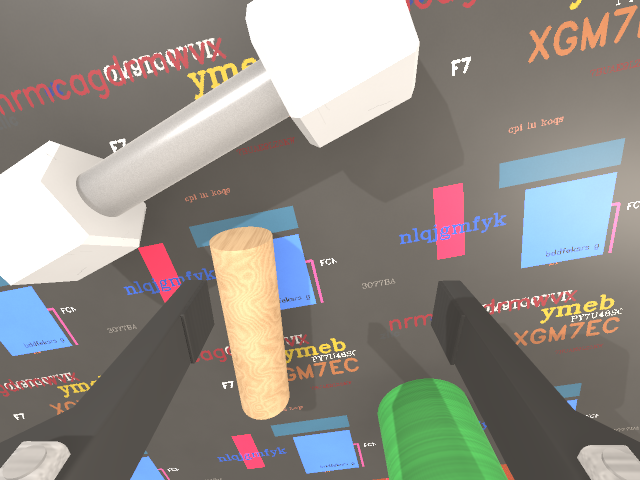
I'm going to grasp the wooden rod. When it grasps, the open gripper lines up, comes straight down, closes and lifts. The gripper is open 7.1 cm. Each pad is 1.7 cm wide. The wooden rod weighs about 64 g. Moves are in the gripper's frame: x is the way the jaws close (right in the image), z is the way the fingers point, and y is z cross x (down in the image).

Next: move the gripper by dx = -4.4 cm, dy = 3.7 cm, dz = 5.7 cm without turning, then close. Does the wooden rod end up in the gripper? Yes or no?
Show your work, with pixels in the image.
Open fingertips: [176, 297] and [307, 297]
Their height above the table: 3.0 cm
Way in: clear.
The fingers overlap it by 0.3 cm from their tips.
They meet a corner or a slope.
That's too steep for friction to hold.
Answer: No

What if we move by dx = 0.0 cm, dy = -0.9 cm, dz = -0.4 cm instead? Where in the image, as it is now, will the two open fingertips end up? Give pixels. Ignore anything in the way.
[202, 284] and [443, 285]

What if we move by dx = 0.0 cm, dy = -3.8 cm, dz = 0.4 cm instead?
[195, 181] and [449, 181]
